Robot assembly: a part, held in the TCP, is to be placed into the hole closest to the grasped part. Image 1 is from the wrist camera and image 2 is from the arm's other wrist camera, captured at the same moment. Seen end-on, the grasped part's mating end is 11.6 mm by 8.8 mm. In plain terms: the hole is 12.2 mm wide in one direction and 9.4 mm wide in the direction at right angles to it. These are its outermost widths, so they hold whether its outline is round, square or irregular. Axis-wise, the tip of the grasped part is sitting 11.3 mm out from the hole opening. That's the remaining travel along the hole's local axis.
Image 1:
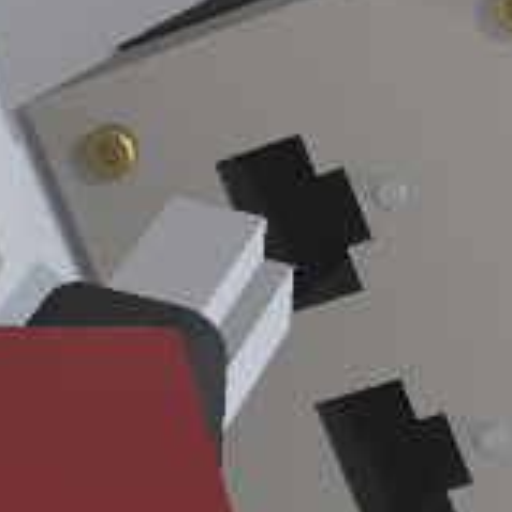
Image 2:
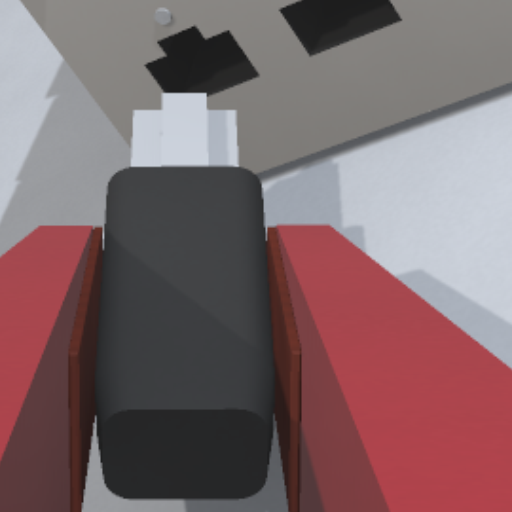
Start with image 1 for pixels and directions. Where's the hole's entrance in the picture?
[288, 226]

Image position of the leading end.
[216, 276]

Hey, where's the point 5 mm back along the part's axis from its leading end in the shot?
[190, 314]

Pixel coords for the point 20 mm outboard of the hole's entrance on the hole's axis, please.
[174, 312]

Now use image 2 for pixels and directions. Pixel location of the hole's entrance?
[201, 70]

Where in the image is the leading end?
[184, 132]

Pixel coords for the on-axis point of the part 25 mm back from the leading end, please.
[184, 269]

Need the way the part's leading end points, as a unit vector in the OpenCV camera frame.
[-0.01, -0.56, 0.83]

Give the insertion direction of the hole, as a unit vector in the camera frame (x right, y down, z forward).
[0.21, -0.60, 0.77]

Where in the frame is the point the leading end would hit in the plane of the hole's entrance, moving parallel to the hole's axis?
[205, 75]

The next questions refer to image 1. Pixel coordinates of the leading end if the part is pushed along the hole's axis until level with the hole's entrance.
[279, 229]

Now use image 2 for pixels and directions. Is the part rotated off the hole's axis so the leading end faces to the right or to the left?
left

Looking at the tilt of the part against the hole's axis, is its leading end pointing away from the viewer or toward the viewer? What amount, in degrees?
8° away

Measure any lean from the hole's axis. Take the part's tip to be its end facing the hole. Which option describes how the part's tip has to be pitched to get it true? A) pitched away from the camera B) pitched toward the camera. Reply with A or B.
B

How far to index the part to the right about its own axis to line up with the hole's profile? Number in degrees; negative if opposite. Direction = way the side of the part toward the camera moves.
-32

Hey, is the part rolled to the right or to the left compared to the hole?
right
